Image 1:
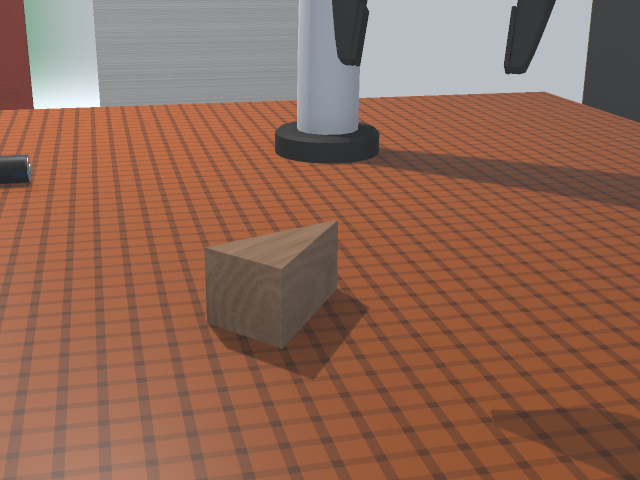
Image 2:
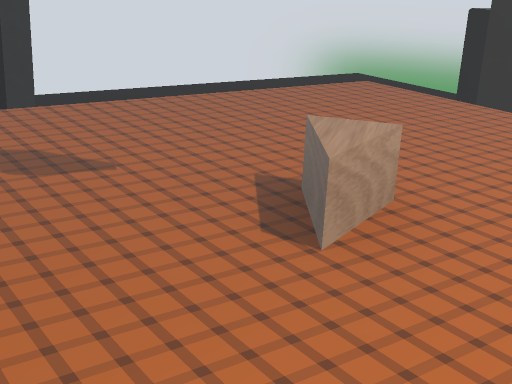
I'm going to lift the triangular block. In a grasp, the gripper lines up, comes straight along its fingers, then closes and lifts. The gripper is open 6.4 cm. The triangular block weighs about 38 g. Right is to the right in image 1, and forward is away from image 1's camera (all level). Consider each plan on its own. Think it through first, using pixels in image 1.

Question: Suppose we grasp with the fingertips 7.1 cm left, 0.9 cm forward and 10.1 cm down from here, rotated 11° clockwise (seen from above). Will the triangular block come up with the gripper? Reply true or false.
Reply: Open fingertips: (212, 264) and (326, 289)
Their height above the table: 2.0 cm
Way in: clear.
The fingers overlap it by 2.3 cm from their tips.
Width at the pads: 3.2 cm
Once gripped, the pads press on it about 15° from head-on.
Weight: about 38 g
Center of mass: (277, 281)
The pads can hold that.
Answer: true

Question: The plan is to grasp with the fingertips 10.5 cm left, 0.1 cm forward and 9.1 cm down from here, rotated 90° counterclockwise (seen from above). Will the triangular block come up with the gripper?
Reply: Open fingertips: (159, 286) and (221, 241)
Their height above the table: 3.0 cm
Way in: clear.
Between the pads: nothing. They close 0.2 cm to the side of it.
Answer: No.

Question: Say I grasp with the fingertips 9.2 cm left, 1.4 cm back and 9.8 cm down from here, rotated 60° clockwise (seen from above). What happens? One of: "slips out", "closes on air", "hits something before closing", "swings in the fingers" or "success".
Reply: Open fingertips: (212, 264) and (226, 317)
Their height above the table: 2.3 cm
Way in: clear.
The fingers overlap it by 2.0 cm from their tips.
They meet a corner or a slope.
That's too steep for friction to hold.
Answer: slips out

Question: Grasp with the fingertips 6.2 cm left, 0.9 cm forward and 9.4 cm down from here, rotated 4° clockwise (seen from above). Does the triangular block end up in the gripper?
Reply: Open fingertips: (226, 255) and (349, 273)
Their height above the table: 2.7 cm
Way in: clear.
The fingers overlap it by 1.5 cm from their tips.
Width at the pads: 3.0 cm
Once gripped, the pads press on it about 15° from head-on.
Weight: about 38 g
Center of mass: (277, 281)
The pads can hold that.
Answer: Yes.

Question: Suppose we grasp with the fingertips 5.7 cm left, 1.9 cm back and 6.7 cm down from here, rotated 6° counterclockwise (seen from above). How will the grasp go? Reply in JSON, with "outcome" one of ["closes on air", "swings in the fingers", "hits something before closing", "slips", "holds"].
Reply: Open fingertips: (224, 221) and (367, 232)
Their height above the table: 5.4 cm
Way in: clear.
Between the pads: nothing. They close 1.6 cm short of it.
Answer: {"outcome": "closes on air"}

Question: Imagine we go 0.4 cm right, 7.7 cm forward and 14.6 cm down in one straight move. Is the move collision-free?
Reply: Path of the gripper's tip: (429, 66) to (408, 308)
Height above the table: 12.1 cm to -2.5 cm
After 13.5 cm, a finger hits the table at (353, 267).
Answer: No.

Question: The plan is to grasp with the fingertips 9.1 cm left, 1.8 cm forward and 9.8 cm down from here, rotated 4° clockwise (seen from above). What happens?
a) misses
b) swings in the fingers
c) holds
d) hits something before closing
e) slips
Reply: Open fingertips: (171, 254) and (288, 273)
Their height above the table: 2.4 cm
Way in: a finger hits the triangular block at (300, 237).
Answer: d

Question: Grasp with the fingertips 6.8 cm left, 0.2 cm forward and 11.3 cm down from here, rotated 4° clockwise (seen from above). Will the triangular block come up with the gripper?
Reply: Open fingertips: (213, 296) and (336, 317)
Their height above the table: 0.8 cm
Way in: clear.
The fingers overlap it by 3.7 cm from their tips.
Width at the pads: 3.6 cm
Once gripped, the pads press on it about 15° from head-on.
Weight: about 38 g
Center of mass: (277, 281)
The pads can hold that.
Answer: Yes
